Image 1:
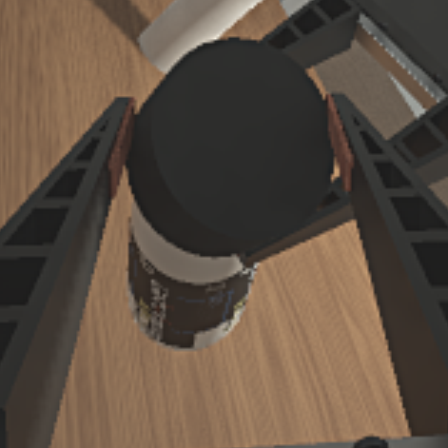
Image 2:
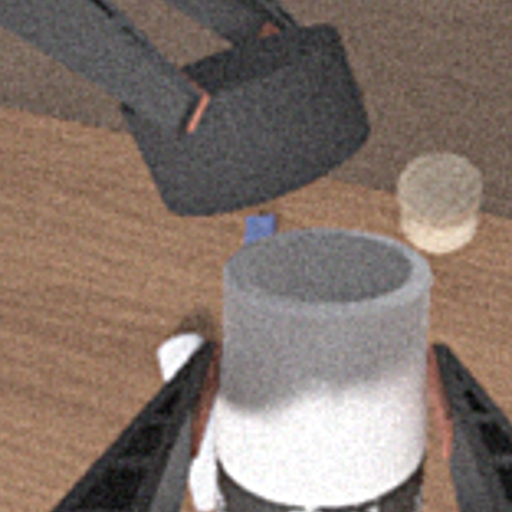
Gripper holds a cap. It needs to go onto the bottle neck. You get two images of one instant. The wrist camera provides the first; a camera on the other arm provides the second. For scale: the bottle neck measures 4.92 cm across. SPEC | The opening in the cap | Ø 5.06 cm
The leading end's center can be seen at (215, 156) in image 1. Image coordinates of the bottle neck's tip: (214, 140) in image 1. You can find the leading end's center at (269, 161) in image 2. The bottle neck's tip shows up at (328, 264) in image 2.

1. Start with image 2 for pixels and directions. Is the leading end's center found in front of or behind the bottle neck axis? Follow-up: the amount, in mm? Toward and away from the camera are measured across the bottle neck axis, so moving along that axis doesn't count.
13 mm behind
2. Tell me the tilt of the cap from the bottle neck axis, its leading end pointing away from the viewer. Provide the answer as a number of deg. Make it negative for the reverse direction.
4
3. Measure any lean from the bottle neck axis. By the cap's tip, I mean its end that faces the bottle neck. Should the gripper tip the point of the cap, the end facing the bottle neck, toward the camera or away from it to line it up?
Toward the camera
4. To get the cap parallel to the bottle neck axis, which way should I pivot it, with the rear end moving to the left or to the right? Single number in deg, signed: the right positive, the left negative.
21
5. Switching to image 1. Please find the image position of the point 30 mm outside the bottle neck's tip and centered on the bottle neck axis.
(225, 85)
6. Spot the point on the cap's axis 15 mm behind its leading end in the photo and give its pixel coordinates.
(234, 141)
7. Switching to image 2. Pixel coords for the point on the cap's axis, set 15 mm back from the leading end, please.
(247, 105)
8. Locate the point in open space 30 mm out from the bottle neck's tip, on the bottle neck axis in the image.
(333, 143)
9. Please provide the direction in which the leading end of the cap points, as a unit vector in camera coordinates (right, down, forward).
[0.30, 0.90, 0.33]
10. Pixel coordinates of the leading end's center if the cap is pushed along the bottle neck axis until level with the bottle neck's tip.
(268, 243)
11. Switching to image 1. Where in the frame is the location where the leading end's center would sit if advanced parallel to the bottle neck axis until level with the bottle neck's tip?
(207, 195)
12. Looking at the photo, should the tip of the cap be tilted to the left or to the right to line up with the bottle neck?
To the right.
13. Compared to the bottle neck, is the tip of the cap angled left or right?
Left.
